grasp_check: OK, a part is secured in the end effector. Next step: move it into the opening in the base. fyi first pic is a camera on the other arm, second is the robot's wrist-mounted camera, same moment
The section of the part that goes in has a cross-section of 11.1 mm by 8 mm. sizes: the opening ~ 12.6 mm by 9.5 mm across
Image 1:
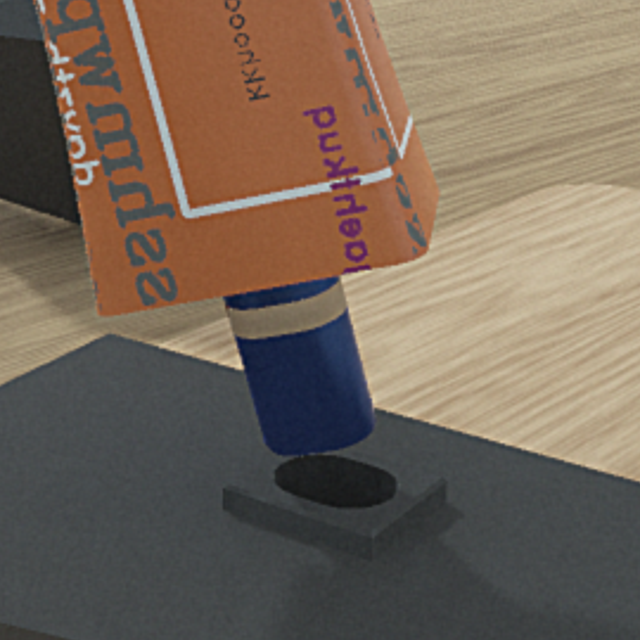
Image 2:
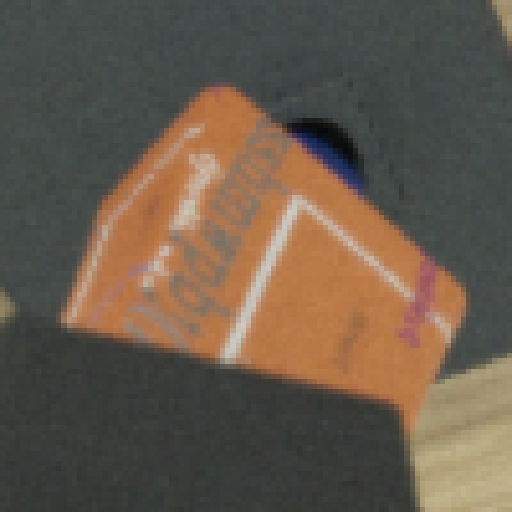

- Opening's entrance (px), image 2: (315, 170)
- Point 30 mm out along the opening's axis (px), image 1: (338, 182)
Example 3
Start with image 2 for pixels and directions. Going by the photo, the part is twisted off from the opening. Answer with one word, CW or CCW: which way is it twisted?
CCW
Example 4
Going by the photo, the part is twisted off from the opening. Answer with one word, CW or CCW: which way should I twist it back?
CW
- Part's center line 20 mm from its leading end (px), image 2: (279, 262)
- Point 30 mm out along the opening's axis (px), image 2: (340, 334)
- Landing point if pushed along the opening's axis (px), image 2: (308, 158)
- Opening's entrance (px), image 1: (335, 480)
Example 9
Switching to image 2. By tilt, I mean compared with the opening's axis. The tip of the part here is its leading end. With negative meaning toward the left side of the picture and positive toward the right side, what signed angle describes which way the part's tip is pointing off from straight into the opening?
+11°
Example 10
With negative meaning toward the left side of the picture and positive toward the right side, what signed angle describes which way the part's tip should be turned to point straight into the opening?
-11°
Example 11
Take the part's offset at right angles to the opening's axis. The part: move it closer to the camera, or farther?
Farther
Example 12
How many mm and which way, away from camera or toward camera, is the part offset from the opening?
1.4 mm toward the camera.
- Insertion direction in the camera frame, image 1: [0.02, 0.93, 0.36]
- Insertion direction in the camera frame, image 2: [-0.02, -0.70, 0.71]
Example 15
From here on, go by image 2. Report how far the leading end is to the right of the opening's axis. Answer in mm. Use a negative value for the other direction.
-0.6
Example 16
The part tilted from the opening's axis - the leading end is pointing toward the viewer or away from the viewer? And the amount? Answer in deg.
9° away
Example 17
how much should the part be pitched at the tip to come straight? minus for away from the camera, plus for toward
+9°
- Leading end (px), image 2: (311, 180)
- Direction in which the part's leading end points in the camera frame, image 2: [0.20, -0.60, 0.78]
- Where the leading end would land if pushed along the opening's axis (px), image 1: (321, 476)
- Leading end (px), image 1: (321, 434)
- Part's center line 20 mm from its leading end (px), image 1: (269, 243)
